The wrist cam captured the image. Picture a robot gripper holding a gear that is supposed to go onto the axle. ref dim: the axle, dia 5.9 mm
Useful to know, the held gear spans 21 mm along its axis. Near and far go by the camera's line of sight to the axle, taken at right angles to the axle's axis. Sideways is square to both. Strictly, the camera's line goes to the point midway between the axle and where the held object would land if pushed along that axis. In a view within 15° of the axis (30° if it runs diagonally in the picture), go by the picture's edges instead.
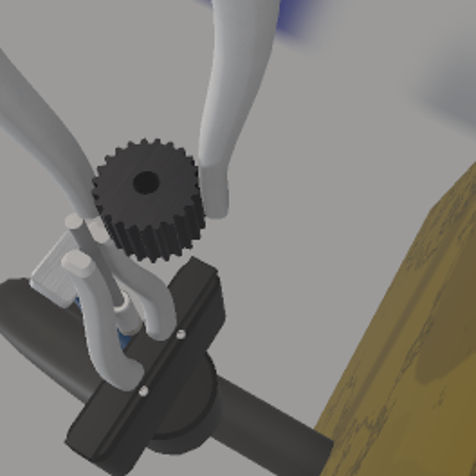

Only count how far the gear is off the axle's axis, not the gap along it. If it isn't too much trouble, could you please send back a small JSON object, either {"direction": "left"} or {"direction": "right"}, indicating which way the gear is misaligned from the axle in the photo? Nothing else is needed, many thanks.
{"direction": "right"}
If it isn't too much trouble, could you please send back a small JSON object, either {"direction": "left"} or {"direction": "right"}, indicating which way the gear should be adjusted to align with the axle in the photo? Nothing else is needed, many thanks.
{"direction": "left"}
